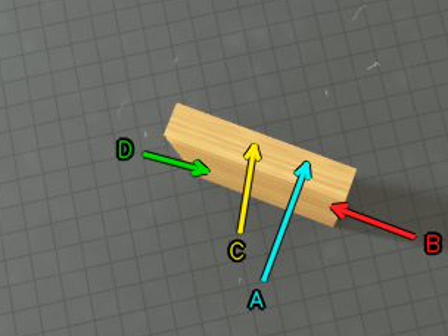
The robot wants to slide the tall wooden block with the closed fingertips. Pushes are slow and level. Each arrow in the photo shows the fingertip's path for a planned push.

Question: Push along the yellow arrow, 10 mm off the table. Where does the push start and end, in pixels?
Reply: From [240, 231] to [254, 146]

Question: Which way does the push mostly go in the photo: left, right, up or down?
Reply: up

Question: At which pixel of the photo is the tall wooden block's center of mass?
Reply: [264, 172]

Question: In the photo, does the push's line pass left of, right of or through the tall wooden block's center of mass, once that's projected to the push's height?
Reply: Left of it

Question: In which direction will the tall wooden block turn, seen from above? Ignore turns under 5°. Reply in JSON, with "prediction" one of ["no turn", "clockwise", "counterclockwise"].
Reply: {"prediction": "clockwise"}
